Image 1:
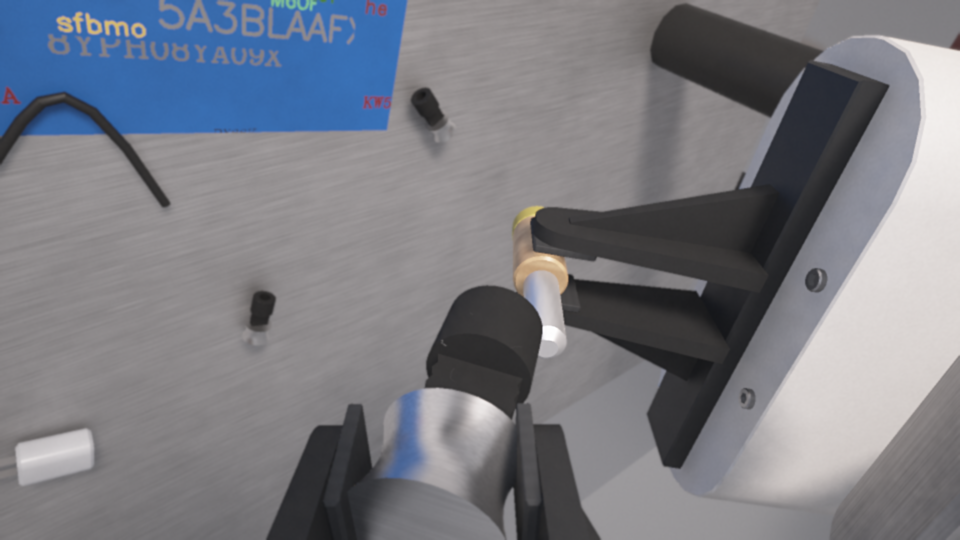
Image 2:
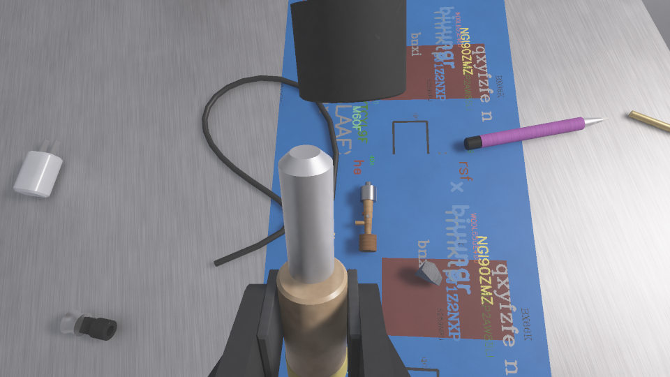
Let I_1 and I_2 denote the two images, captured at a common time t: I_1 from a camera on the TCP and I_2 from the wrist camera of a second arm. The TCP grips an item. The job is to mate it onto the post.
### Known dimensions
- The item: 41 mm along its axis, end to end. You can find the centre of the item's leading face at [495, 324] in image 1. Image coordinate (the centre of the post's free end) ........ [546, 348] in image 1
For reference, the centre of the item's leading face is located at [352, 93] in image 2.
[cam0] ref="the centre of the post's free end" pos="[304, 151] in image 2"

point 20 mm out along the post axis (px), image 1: [553, 426]
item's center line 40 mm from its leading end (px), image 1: [424, 529]
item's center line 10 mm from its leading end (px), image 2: [349, 26]
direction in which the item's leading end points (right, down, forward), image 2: [0.07, 0.92, 0.38]
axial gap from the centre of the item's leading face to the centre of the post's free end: 0.0048 m
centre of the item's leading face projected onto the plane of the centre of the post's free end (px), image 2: [351, 121]
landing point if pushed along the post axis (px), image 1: [496, 309]
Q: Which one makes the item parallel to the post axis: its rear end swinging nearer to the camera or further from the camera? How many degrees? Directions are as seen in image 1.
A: nearer, 1 degree
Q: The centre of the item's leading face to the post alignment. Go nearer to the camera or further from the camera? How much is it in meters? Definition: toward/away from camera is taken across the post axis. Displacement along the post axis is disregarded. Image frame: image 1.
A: further, 0.0095 m
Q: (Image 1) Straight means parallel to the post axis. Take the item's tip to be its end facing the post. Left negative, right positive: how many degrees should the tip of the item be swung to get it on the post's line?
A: -11°
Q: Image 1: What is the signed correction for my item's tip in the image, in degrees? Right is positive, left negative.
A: -11°
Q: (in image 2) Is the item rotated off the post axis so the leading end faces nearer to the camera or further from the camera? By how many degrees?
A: nearer, 10 degrees
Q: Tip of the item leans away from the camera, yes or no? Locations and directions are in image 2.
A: No
